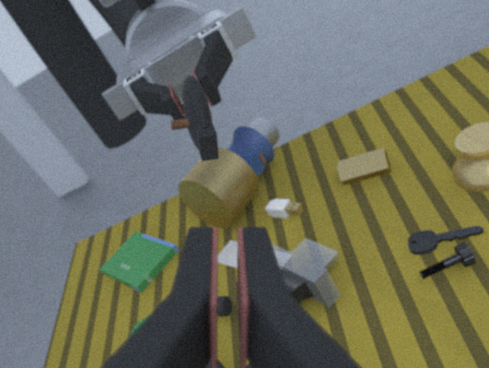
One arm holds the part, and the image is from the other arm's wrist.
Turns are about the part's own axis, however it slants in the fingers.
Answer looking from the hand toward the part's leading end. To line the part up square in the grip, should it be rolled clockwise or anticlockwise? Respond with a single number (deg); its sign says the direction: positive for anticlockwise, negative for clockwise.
-24
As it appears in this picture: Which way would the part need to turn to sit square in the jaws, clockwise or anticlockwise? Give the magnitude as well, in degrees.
anticlockwise, 24°
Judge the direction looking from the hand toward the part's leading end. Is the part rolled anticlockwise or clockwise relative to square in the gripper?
anticlockwise
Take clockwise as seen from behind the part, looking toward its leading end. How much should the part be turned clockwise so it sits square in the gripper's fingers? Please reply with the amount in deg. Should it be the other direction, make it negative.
24
